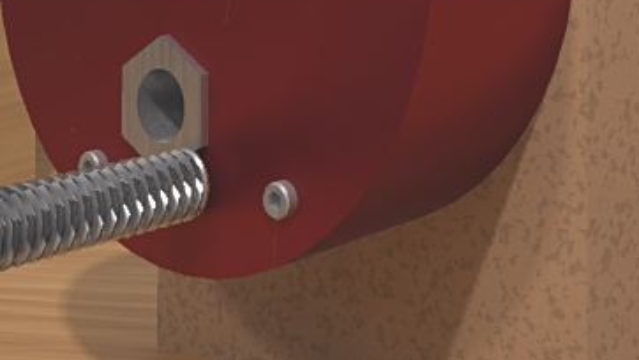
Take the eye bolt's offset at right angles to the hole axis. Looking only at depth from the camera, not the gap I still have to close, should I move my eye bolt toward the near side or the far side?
Toward the far side.

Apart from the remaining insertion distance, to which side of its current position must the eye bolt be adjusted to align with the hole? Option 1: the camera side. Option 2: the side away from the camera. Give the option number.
2

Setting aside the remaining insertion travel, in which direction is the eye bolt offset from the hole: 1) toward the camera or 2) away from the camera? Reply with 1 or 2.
1

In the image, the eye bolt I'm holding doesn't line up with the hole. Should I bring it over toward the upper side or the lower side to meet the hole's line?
upper

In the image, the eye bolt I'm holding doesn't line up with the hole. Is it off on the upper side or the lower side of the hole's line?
lower

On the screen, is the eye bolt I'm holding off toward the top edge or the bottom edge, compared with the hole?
bottom
